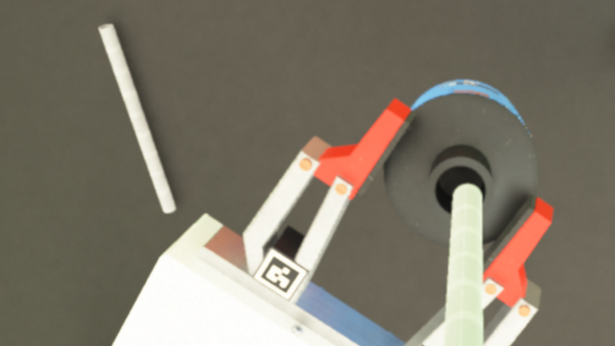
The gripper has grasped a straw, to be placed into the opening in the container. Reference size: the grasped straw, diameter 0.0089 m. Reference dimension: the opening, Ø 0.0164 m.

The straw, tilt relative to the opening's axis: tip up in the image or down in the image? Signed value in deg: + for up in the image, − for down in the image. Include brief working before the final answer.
Tip at (467, 197)
50 mm back along its center line: (465, 272)
If it were straight, that would be at (467, 233)
The difference has a component of 39.2 px down in the image
At about 3.67 px/mm, that's 39.2 / 3.67 = 10.7 mm
Its back end leans asin(10.7 / 50) = 12° that way, so its tip points up in the image
So: 12
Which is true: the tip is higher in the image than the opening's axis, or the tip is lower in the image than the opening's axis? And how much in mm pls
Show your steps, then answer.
Tip at (467, 197), opening at (460, 190)
Gap along the axis ≈ 1.7 mm
Pushed straight in, it lands at (467, 196)
Its miss has a component of 5.2 px down in the image
Scale that way ≈ 3.08 px/mm
Offset = 5.2 / 3.08 = 1.7 mm
So: Lower, 1.7 mm
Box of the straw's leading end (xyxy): [453, 184, 481, 209]
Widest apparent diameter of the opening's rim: 51 px
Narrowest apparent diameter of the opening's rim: 50 px
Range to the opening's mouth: 26.6 cm
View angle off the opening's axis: 11 degrees
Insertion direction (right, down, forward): [0.02, -0.27, 0.96]
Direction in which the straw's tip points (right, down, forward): [0.03, -0.47, 0.88]
